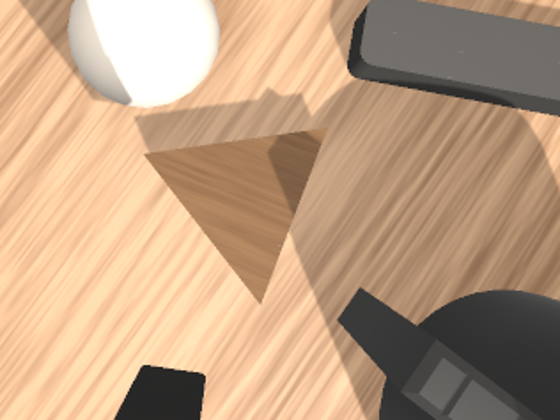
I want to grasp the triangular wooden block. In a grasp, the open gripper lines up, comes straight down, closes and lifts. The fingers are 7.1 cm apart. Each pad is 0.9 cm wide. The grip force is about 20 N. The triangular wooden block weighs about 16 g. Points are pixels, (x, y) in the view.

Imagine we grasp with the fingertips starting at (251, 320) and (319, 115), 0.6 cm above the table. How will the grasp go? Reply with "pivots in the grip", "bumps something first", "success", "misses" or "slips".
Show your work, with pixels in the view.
Way in: clear.
The fingers overlap it by 1.2 cm from their tips.
Width at the pads: 5.7 cm
Once gripped, the pads press on it head-on.
Weight: about 16 g
Center of mass: (243, 194), 1.6 cm horizontally from the middle of where it's gripped
The pads can hold that.
Answer: success
